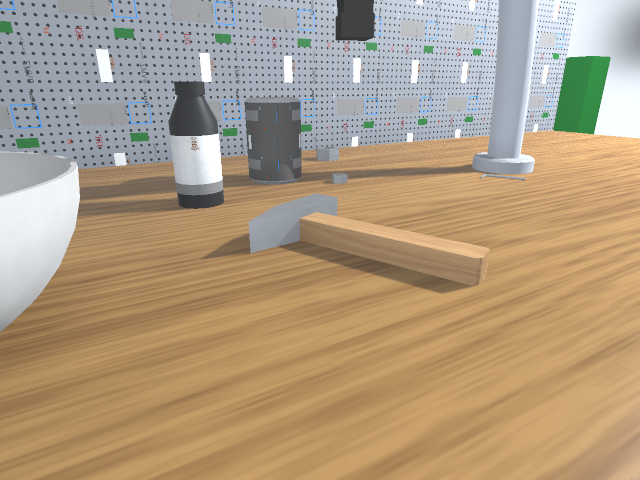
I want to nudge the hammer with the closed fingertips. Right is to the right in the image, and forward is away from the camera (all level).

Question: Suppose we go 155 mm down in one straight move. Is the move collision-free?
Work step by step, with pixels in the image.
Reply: Path of the gripper's tip: (354, 39) to (349, 249)
Height above the table: 154 mm to -1 mm
After 135 mm, a finger hits the hammer at (361, 225).
Answer: No
